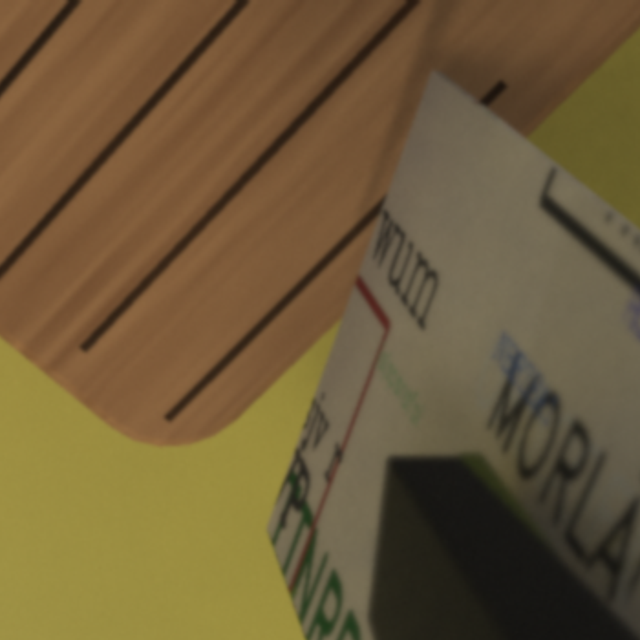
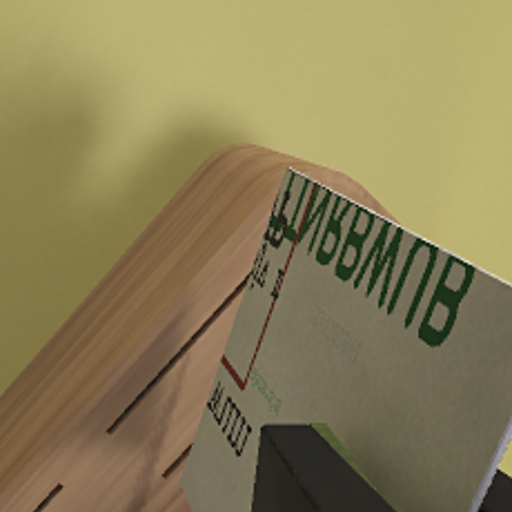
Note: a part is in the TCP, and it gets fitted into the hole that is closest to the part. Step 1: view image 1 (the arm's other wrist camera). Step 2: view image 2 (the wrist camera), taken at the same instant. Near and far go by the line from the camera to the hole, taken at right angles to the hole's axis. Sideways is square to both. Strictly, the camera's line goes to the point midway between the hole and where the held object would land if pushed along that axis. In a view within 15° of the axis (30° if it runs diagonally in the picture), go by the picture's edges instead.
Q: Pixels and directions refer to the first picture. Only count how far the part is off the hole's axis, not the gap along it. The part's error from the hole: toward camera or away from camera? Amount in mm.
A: Away from camera, 1.4 mm.

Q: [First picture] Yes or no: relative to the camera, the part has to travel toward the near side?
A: Yes

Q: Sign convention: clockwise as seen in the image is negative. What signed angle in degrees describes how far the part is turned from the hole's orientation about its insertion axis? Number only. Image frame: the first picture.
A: 26

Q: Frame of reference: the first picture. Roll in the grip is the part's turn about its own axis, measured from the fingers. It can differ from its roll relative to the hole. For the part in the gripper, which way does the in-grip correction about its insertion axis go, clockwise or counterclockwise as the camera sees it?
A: counterclockwise

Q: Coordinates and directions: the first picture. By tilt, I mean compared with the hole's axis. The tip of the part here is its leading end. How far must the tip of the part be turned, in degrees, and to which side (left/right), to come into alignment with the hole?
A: 3 degrees, right

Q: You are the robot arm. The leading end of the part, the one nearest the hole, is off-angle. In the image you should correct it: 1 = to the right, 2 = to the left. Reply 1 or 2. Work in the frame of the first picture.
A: 1

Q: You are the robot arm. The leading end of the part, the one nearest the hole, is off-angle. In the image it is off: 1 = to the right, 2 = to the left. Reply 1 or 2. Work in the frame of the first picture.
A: 2
